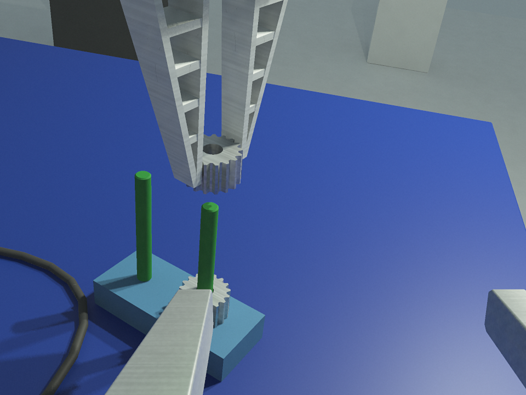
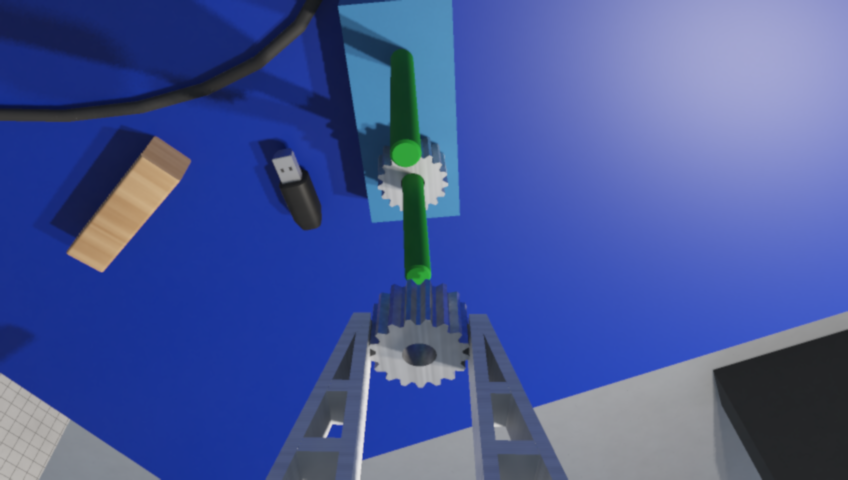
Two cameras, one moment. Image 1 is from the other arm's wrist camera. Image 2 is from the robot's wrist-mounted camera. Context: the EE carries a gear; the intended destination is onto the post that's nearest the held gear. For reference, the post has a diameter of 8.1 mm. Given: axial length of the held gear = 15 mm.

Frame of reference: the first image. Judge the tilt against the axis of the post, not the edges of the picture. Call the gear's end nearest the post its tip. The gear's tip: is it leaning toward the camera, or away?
away
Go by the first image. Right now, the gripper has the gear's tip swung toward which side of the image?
Right
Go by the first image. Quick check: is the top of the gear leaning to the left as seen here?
Yes.
